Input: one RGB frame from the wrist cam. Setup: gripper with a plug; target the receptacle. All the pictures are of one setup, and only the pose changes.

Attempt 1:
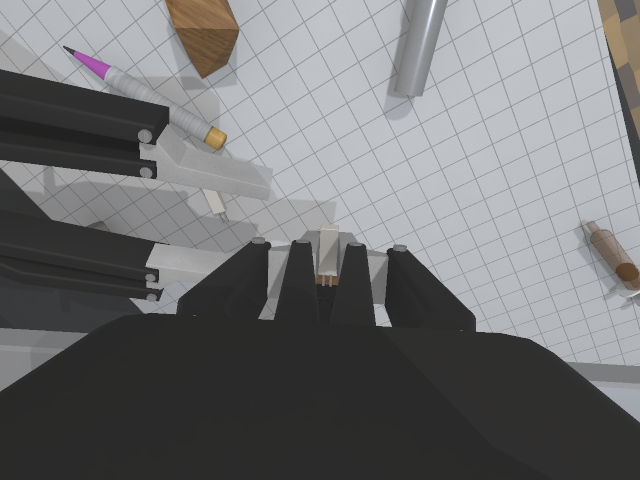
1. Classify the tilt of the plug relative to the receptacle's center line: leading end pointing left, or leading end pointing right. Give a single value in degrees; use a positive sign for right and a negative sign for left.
0
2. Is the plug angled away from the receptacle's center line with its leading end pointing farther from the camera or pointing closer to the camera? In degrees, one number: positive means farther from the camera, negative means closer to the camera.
3

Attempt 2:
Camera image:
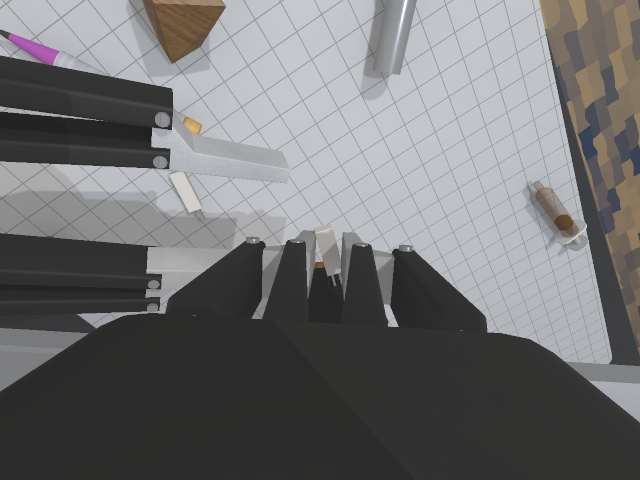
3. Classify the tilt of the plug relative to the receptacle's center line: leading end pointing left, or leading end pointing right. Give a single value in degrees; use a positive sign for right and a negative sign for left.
15
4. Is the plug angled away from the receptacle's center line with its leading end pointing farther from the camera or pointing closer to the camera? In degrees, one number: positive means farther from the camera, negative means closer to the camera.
6

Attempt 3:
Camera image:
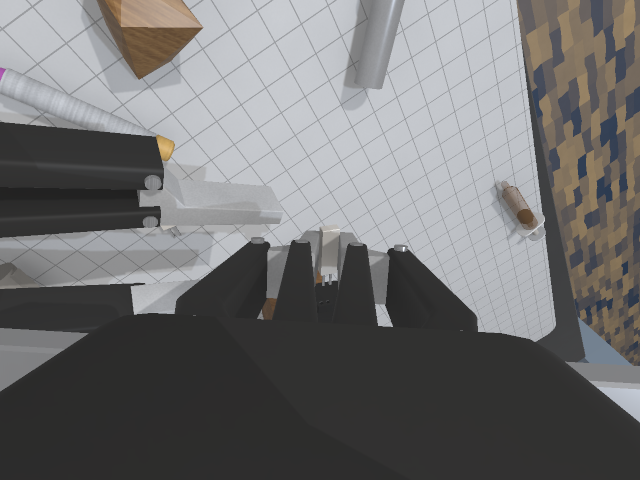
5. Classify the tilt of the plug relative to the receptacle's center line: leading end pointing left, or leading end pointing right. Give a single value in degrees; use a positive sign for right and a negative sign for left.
2
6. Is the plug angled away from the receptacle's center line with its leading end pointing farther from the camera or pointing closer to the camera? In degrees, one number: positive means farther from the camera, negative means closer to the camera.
0

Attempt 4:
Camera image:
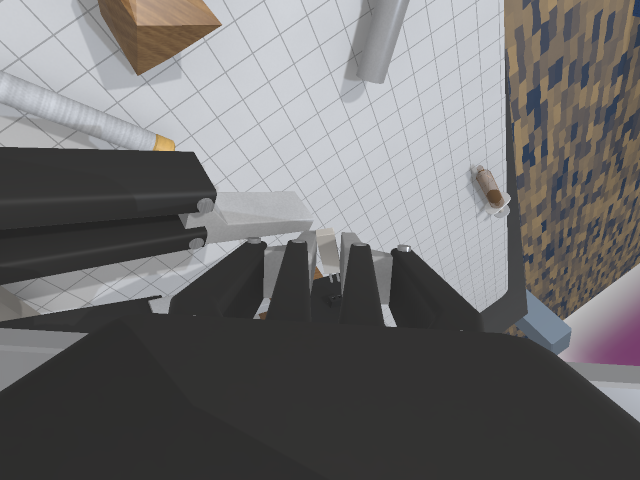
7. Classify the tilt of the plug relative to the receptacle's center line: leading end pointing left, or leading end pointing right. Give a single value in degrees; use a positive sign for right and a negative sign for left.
16
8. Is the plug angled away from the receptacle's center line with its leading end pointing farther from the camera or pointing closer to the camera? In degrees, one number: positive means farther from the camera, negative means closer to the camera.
7
